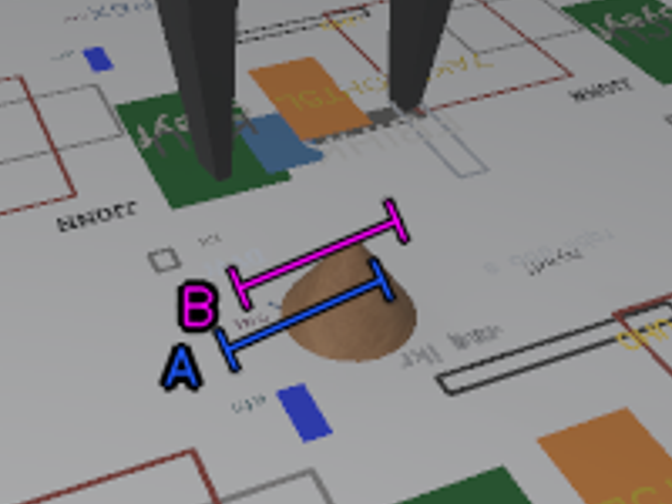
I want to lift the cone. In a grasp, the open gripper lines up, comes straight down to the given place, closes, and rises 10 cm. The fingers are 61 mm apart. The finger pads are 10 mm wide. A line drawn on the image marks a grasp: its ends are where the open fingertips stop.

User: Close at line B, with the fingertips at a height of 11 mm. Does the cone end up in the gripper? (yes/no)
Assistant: no
